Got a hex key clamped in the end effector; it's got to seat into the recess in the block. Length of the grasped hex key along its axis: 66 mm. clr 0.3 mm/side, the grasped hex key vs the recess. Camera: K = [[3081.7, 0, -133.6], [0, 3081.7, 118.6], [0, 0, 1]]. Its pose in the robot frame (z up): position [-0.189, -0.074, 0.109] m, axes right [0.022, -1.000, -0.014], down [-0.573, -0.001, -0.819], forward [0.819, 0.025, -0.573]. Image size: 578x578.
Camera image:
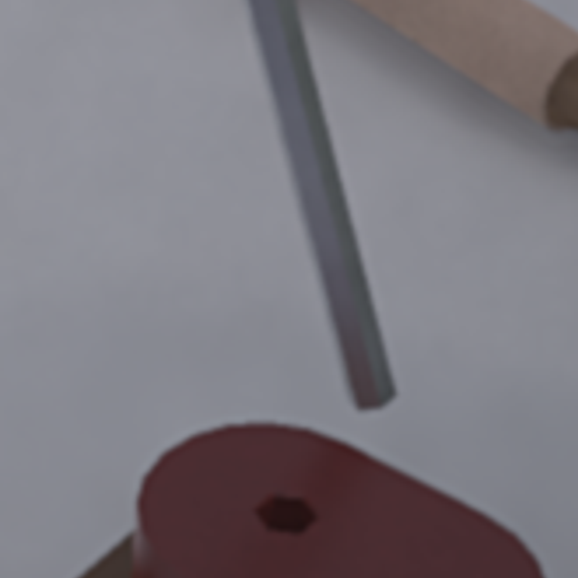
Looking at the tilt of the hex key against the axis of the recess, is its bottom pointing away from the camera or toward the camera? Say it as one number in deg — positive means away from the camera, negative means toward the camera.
-10

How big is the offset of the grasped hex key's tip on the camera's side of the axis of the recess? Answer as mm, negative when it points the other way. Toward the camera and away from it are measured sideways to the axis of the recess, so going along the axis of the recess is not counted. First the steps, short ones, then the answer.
Bottom at [373, 400], recess at [286, 512]
Gap along the axis ≈ 0.6 mm
Pushed straight in, it lands at [372, 407]
Its miss has a component of 113.8 px away from the camera
Scale that way ≈ 10.66 px/mm
Offset = 113.8 / 10.66 = 10.7 mm
Answer: -10.7

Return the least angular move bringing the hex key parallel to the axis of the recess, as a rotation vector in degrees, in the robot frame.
[16, -12, 0]

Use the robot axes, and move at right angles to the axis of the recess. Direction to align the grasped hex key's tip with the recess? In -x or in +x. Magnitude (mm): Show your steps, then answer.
Move right ≈ -4.6 mm, along [-0.16, -0.99, 0.00]
Move away from the camera ≈ -10.7 mm, along [0.99, -0.16, 0.00]
x: -4.6 × -0.16 + -10.7 × 0.99 = -9.9 mm
Answer: -x, 9.9 mm

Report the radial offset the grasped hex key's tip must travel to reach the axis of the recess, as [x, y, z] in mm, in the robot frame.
[-9.8, 6.3, 0.0]

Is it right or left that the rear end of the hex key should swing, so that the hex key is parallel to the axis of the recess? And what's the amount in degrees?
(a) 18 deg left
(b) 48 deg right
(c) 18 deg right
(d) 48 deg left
c

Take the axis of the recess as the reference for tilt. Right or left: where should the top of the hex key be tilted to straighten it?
right

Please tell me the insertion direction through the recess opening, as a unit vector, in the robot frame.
[0.00, 0.00, -1.00]

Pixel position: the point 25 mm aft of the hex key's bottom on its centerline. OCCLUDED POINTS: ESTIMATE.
[279, 43]

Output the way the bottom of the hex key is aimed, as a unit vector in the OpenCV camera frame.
[0.28, 0.89, 0.36]

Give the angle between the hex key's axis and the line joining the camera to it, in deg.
61 deg

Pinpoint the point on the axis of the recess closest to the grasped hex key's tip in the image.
[287, 505]

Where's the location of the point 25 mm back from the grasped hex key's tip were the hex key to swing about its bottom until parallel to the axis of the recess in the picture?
[408, 71]

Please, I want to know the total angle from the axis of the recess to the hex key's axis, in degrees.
20 deg
